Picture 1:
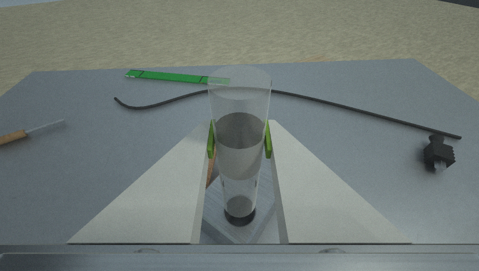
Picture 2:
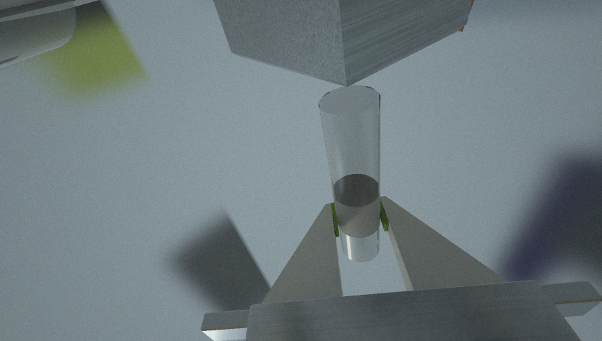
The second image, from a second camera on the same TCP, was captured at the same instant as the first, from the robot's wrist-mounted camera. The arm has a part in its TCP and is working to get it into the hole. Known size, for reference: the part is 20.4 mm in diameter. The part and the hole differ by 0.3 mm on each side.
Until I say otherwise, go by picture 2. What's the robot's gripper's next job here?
It's lined up and straight, so slide it straight in.
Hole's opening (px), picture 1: (239, 209)
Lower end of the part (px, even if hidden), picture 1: (239, 201)
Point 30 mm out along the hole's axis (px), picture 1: (239, 187)
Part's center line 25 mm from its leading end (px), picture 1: (239, 181)
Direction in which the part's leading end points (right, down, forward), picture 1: [0.00, 0.69, 0.73]
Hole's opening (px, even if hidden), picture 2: (344, 58)
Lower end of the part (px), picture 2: (348, 96)
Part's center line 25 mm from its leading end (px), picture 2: (353, 156)
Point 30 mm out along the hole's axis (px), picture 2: (351, 141)
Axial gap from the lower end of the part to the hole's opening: 12 mm
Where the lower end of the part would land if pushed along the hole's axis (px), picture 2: (345, 58)
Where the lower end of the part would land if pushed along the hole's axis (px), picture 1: (239, 209)

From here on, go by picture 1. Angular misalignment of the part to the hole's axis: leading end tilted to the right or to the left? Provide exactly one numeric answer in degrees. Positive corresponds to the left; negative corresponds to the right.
0

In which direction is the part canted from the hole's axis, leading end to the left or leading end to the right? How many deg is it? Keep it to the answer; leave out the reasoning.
0°

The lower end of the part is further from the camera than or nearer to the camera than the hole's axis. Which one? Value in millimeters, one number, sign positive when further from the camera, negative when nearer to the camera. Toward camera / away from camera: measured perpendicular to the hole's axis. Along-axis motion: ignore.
0
